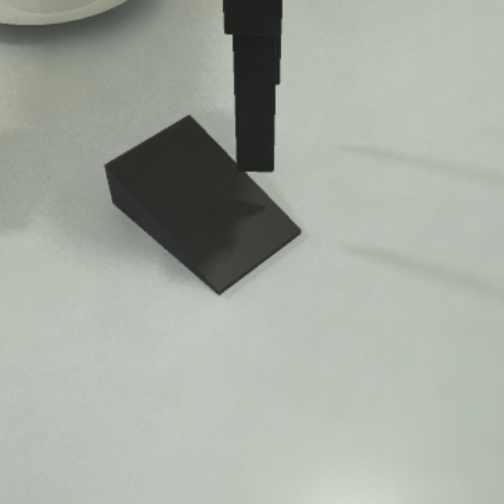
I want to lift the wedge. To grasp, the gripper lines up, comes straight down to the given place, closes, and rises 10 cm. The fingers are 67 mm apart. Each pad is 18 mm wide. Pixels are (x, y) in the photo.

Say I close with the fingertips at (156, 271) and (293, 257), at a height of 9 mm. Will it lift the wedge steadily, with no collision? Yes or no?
No
